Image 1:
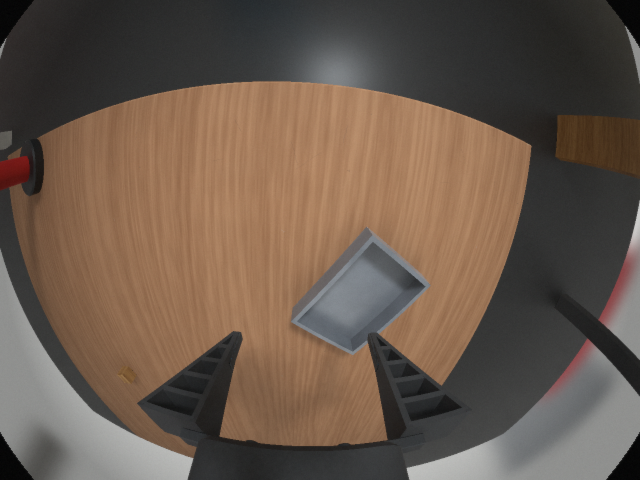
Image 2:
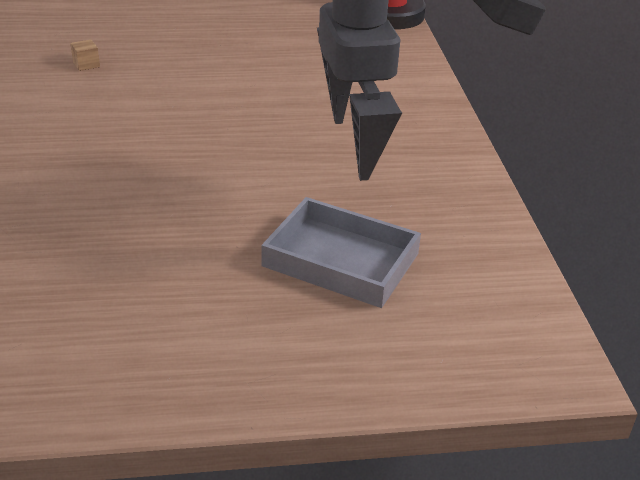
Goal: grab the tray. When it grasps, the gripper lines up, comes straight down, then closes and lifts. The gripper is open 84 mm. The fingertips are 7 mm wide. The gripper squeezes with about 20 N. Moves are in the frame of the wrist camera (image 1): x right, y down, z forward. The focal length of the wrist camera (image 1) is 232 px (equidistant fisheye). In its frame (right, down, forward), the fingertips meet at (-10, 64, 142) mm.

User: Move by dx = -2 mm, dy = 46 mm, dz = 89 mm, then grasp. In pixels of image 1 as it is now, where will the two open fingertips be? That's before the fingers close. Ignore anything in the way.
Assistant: (269, 341) and (347, 342)

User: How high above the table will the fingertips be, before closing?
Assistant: 10 mm

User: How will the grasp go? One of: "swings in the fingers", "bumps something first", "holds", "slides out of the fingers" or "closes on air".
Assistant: bumps something first

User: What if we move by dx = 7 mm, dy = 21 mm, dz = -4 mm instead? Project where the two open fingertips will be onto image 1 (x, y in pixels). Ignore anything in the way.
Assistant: (252, 365) and (376, 365)

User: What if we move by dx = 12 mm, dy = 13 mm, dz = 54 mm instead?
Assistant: (274, 326) and (368, 325)
